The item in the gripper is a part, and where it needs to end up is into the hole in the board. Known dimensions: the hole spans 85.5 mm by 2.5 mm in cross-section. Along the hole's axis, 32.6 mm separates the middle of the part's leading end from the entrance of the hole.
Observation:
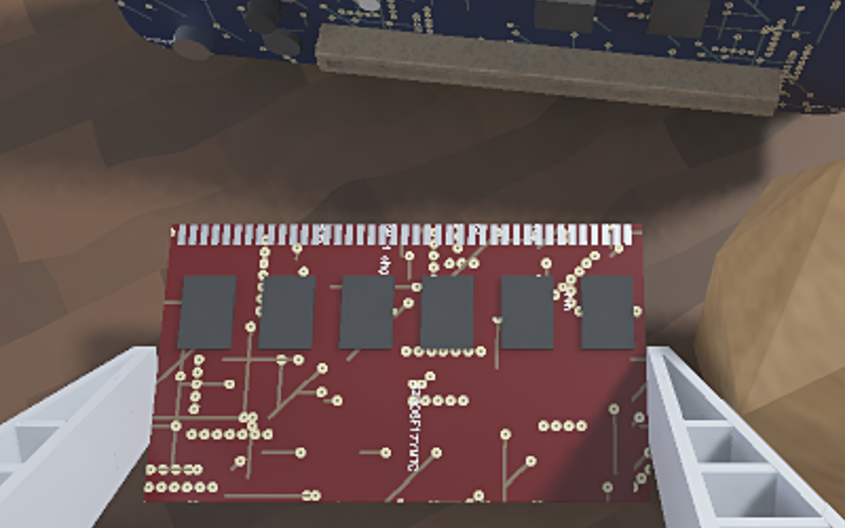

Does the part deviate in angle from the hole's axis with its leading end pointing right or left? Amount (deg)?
Left, 7°
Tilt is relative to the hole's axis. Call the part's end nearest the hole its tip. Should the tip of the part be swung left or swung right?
It should be swung right.
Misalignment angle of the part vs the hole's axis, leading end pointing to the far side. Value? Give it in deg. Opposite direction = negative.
-6
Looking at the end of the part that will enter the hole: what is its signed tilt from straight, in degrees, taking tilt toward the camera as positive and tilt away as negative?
6°
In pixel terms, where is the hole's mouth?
[545, 85]
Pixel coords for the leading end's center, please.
[407, 224]
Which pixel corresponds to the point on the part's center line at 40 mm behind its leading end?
[399, 449]
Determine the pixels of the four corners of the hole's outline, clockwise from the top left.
[331, 60], [761, 104], [758, 110], [334, 67]
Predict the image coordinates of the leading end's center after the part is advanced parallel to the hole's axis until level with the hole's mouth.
[434, 72]
